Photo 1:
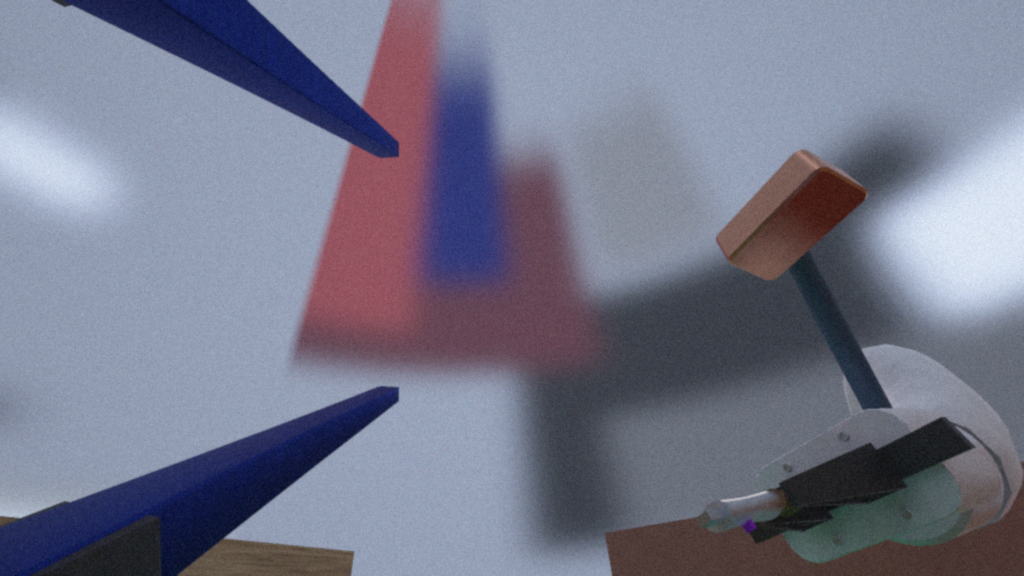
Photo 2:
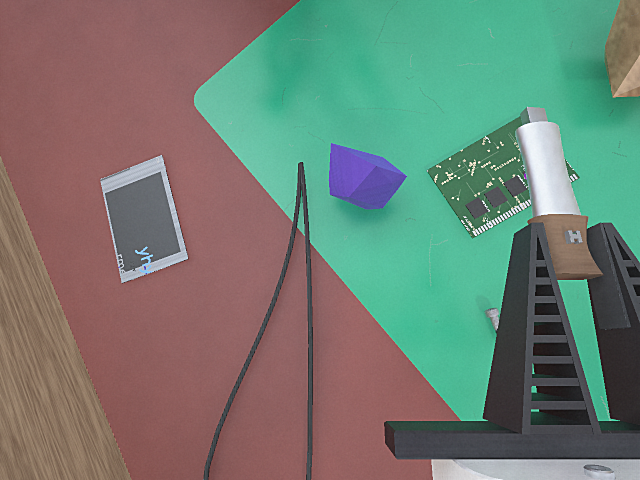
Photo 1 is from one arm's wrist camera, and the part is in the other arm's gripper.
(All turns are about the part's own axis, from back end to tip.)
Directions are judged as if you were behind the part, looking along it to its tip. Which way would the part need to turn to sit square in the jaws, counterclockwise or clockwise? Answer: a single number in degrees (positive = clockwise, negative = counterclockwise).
-6
